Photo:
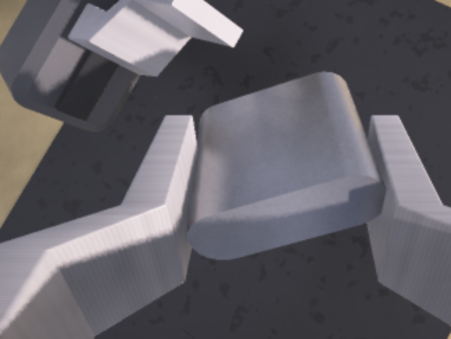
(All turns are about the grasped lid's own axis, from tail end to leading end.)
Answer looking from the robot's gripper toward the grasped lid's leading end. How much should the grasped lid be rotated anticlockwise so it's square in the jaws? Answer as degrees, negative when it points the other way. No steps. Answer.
-18

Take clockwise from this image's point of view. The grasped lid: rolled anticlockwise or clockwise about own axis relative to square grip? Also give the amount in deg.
anticlockwise, 18 deg

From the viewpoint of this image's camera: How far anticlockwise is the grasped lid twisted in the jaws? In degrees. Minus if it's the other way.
+18

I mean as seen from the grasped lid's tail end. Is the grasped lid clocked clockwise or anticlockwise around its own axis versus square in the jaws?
anticlockwise
